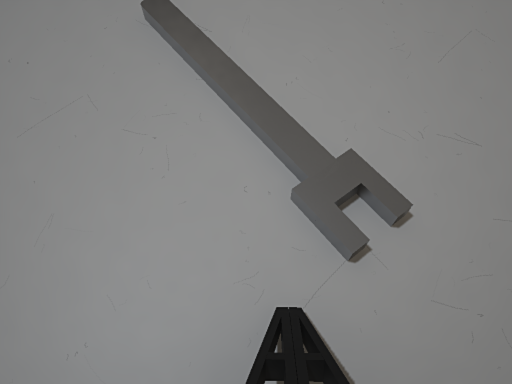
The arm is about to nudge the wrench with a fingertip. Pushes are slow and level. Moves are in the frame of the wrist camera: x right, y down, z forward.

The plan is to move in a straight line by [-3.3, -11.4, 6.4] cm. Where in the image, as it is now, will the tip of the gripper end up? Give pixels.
[217, 63]

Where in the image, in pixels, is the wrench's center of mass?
[254, 106]

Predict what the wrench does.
It slides, and turns clockwise by about 10° (seen from above).
